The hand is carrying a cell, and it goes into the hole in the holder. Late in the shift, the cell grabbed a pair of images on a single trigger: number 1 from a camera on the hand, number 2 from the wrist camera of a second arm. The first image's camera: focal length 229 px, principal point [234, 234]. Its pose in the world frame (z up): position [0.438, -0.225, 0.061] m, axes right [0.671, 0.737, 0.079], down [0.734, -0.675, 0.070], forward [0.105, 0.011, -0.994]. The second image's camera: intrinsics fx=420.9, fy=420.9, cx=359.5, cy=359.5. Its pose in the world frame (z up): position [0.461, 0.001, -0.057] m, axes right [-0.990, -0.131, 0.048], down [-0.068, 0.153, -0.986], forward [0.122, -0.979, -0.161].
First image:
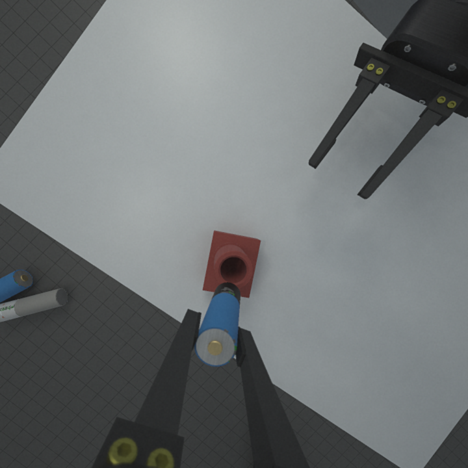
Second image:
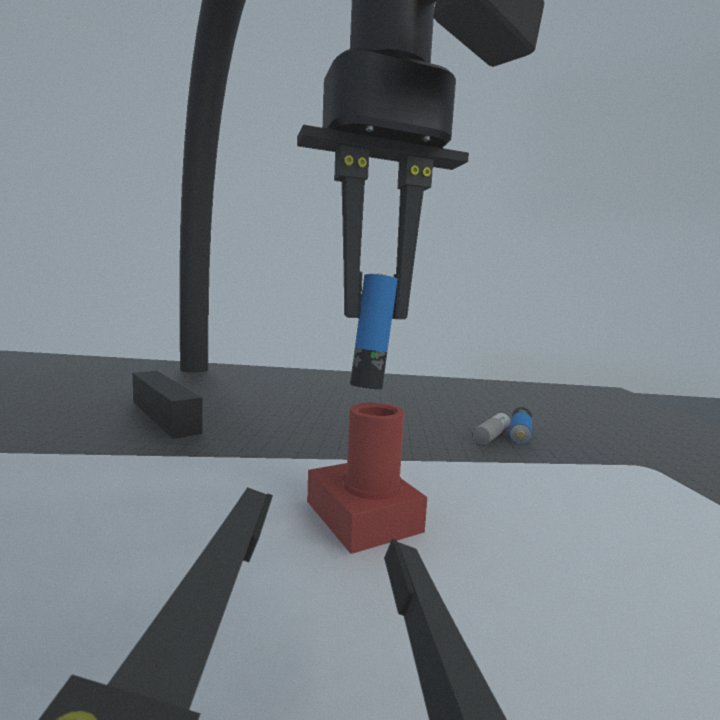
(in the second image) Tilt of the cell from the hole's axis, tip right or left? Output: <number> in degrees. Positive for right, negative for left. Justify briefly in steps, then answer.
Tip at [366, 386]
50 mm back along its center line: [376, 308]
If it were straight, that would be at [370, 307]
The difference has a component of 6.4 px right
At about 1.61 px/mm, that's 6.4 / 1.61 = 4.0 mm
Its tail end leans asin(4.0 / 50) = 5° that way, so its tip points left
Final answer: -5
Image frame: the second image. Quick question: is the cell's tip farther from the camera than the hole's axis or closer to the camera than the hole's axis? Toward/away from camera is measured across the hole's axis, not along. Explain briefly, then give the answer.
The second image: tip at [366, 386], hole at [376, 409]
The first image: tip at [227, 294], hole at [233, 270]
Let g be the gap along the axis, d the offset away from the second image's camera, and s the offset to the right in the second image
s ≈ -7.4 mm
In the second image it looks 13.9 mm out along the axis: 0.96 g + 0.27 d = 13.9
In the first image it looks -10.9 mm across the axis (right is positive): -0.87 d - 0.48 s = -10.9
Solving: g = 9.8 mm, d = 16.6 mm
Final answer: Farther
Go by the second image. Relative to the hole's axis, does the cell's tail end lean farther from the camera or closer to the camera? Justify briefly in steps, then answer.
If it were straight, the cell would be seen about 77° from end-on
It's seen about 84° from end-on
Its tail end leans 84 - 77 = 7° farther from the camera, so its tip points closer to the camera
Final answer: Farther
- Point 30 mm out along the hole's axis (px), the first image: [237, 280]
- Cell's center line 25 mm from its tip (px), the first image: [224, 308]
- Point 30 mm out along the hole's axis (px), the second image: [379, 360]
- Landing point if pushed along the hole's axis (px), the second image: [365, 401]
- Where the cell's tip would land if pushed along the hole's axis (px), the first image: [226, 291]
